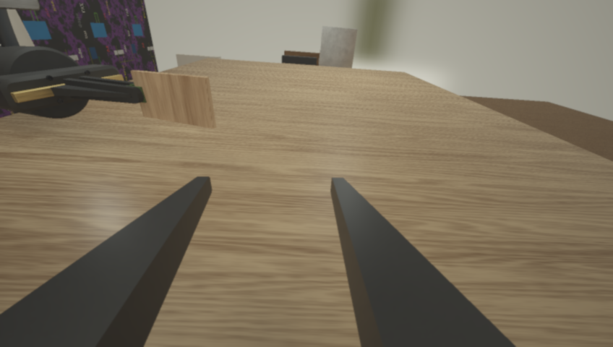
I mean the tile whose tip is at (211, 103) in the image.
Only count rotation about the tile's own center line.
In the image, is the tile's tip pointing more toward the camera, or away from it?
Toward
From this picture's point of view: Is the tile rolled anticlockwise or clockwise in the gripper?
Clockwise
